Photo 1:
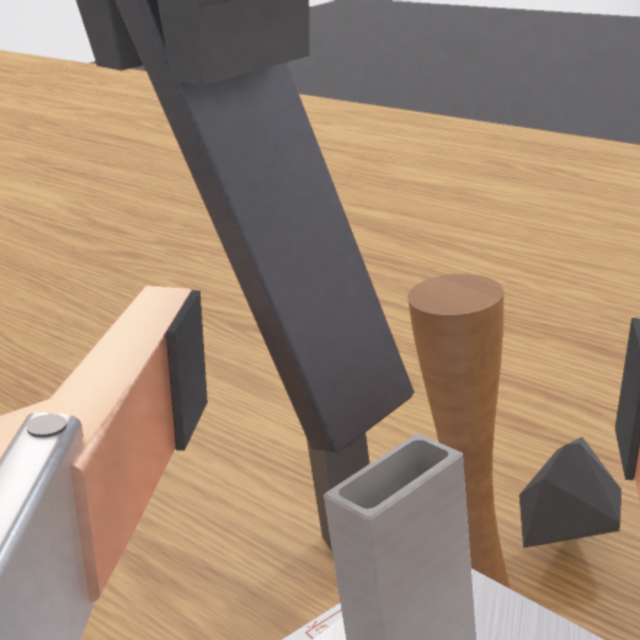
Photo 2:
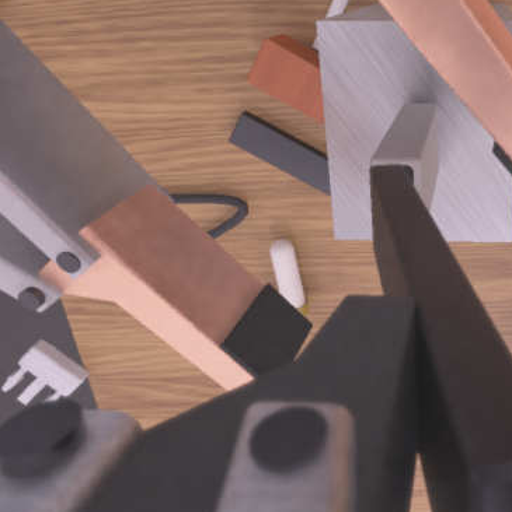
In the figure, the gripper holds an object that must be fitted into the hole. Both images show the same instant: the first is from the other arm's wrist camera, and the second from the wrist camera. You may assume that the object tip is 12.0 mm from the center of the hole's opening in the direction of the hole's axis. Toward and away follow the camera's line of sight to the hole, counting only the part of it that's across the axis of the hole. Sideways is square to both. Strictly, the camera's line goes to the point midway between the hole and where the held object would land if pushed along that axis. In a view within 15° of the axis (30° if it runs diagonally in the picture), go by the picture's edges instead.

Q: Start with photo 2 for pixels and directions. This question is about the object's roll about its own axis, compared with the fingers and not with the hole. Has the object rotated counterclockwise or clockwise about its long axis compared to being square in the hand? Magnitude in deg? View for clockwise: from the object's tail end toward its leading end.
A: 0.8° counterclockwise

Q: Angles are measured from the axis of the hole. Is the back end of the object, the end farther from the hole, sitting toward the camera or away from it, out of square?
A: Toward the camera

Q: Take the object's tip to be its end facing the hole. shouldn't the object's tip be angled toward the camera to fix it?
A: yes

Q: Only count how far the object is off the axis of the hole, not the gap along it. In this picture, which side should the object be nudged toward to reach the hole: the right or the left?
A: It should be nudged toward the right.

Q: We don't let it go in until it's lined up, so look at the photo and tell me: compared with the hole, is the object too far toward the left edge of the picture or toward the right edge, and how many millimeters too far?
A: Toward the left edge, 2 mm

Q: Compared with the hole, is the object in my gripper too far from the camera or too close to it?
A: It's too close to the camera.

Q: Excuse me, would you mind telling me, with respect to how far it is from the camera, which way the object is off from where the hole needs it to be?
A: Too near the camera

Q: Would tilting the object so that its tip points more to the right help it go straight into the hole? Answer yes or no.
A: yes

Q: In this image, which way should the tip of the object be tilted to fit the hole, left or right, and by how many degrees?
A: Right, 12.1 degrees

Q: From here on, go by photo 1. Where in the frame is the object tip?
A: [365, 423]

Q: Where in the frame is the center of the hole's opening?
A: [394, 472]

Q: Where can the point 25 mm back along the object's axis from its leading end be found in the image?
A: [305, 277]

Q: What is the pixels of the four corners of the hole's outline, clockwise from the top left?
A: [334, 492], [417, 437], [452, 453], [368, 511]

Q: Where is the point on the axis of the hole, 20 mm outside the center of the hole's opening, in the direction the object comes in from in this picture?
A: [382, 365]

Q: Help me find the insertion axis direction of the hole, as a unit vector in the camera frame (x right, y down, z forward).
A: [0.07, 0.89, 0.46]

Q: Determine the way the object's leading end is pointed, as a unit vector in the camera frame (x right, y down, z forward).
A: [0.33, 0.88, 0.34]

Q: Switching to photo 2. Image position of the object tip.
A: [387, 208]

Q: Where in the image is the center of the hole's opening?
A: [396, 206]

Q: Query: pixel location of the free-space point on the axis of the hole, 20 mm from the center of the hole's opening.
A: [381, 248]

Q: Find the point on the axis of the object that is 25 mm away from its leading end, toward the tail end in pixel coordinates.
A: [404, 255]

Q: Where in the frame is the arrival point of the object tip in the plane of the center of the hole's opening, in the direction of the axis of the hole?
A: [396, 186]

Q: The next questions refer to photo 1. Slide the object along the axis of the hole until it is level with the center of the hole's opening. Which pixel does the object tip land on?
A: [373, 486]

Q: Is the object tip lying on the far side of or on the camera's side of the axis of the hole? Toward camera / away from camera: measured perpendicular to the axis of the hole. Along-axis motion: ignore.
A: Camera's side
